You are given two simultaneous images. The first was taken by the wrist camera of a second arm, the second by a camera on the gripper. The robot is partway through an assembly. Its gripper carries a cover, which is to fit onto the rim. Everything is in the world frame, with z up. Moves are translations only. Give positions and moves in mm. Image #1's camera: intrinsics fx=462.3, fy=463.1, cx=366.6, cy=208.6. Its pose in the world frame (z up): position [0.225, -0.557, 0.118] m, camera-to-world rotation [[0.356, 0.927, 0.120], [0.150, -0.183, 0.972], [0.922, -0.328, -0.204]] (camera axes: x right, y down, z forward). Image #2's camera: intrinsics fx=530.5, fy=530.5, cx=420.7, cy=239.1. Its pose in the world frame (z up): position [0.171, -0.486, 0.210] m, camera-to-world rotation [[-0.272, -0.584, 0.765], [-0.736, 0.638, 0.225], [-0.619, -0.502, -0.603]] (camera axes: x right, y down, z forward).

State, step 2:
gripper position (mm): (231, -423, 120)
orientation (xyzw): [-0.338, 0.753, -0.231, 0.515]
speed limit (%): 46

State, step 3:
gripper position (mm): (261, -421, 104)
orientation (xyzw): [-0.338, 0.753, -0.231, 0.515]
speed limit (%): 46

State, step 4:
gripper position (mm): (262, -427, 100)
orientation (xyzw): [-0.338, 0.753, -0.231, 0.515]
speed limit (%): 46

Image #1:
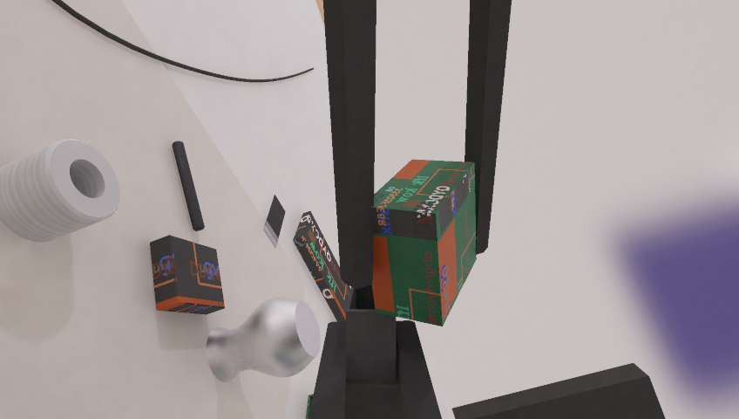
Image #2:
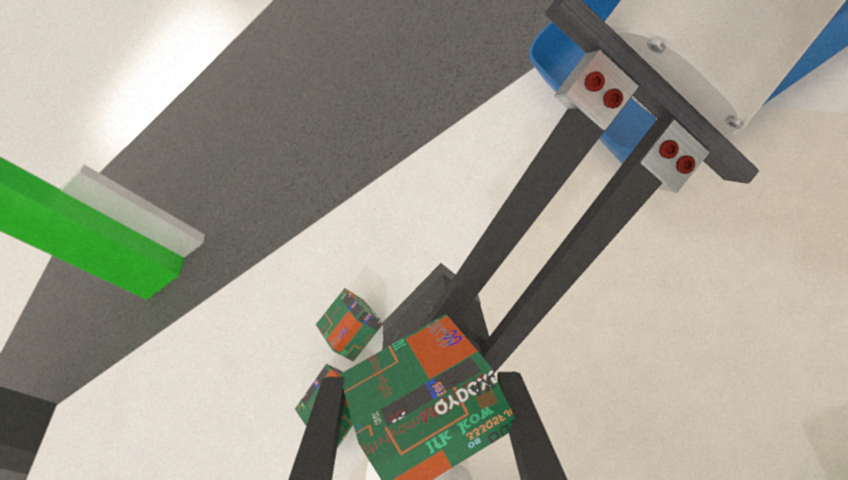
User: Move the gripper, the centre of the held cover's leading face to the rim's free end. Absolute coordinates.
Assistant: (260, -424, 82)
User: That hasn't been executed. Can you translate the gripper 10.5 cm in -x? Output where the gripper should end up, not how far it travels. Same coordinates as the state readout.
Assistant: (157, -427, 100)
